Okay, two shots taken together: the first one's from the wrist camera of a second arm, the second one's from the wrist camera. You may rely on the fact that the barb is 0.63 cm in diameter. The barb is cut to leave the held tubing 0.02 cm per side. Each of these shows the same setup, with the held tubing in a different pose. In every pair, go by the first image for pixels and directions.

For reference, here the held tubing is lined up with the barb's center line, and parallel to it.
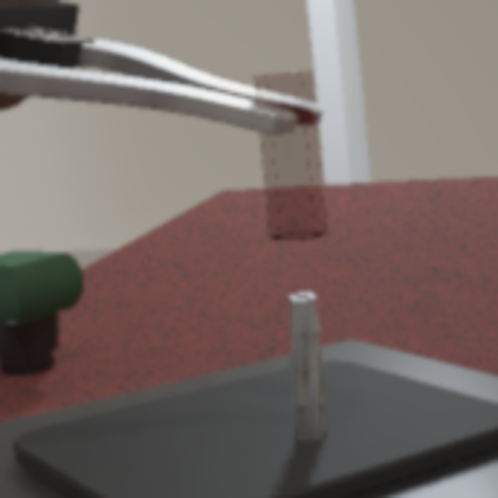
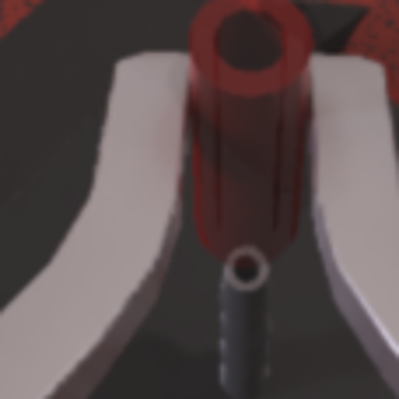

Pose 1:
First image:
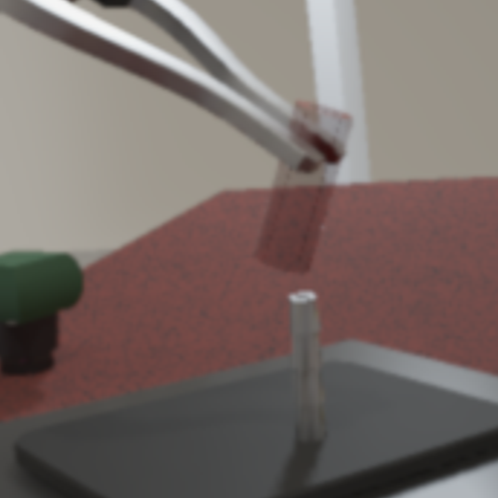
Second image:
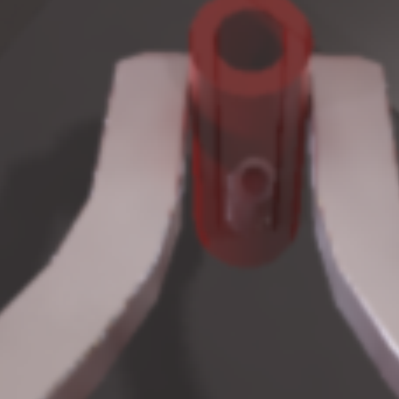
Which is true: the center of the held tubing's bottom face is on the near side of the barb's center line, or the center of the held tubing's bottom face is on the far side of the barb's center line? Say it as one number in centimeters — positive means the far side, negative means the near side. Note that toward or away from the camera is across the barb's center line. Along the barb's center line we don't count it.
0.2
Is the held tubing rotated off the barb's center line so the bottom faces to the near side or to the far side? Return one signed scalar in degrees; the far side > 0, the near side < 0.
6
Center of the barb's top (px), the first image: (302, 296)
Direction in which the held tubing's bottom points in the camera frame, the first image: [-0.21, 0.90, 0.38]

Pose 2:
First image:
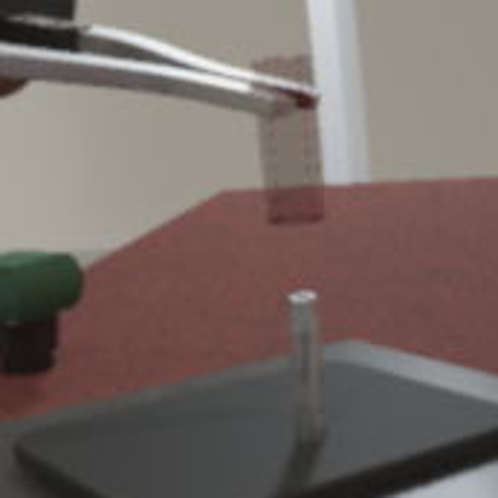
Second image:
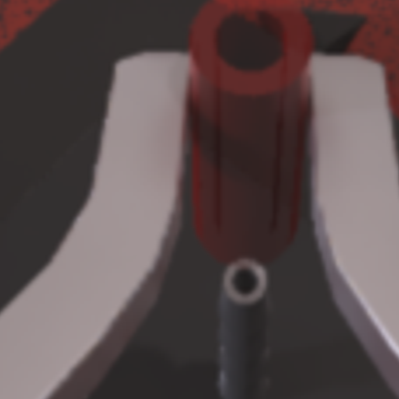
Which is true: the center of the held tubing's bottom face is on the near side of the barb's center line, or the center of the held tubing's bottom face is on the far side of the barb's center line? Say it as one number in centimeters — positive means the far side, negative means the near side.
0.0
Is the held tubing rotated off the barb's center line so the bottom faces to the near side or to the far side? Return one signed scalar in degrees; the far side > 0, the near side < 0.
0
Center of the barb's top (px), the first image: (302, 296)
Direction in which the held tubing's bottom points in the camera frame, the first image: [0.12, 0.97, 0.23]

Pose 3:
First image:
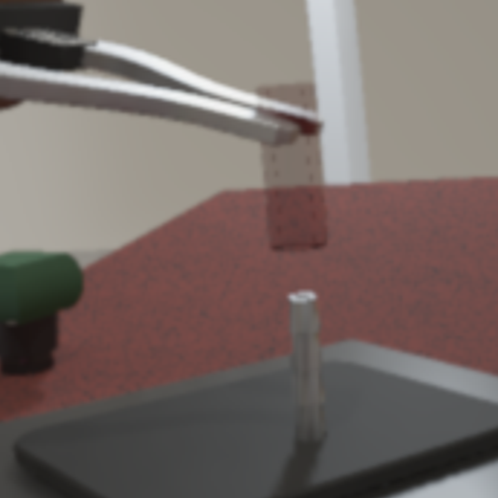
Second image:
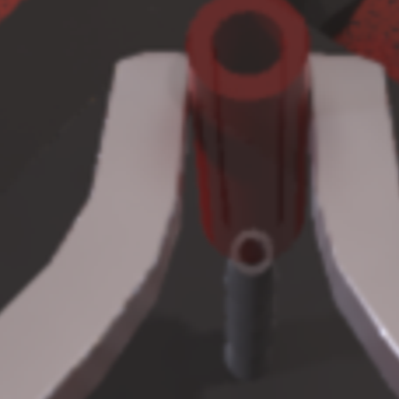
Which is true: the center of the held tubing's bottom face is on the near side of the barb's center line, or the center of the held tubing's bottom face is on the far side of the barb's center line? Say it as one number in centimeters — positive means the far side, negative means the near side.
0.0
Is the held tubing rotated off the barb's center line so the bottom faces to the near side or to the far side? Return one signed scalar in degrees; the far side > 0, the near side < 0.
-1
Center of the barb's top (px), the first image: (302, 296)
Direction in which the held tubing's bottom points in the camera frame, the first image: [0.11, 0.97, 0.20]
